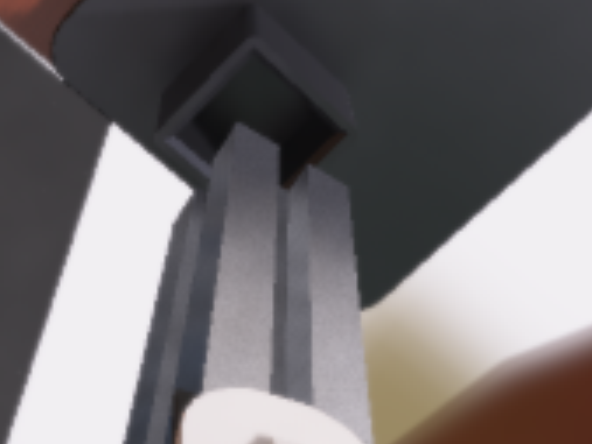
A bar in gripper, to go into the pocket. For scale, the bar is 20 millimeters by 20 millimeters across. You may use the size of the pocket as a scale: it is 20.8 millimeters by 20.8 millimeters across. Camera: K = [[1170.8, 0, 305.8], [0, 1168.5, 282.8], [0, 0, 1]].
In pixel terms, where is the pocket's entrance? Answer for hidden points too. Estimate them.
(256, 136)
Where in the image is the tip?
(259, 205)
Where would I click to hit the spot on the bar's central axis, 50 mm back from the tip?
(247, 374)
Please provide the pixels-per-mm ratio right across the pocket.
5.6
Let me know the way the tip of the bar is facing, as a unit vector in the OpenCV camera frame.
[-0.01, -0.46, 0.89]
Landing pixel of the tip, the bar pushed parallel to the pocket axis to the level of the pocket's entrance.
(256, 137)
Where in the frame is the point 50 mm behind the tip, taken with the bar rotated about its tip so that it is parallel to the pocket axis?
(267, 373)
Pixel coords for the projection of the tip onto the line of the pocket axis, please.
(259, 204)
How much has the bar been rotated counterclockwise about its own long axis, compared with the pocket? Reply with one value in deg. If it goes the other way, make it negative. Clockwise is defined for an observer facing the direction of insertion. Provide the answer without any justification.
12
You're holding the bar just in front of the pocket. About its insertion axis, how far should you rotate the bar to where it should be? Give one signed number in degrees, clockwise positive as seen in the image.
+12°
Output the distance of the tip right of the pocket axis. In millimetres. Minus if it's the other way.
0.0
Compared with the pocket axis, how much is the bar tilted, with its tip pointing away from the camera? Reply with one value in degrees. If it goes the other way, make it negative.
0
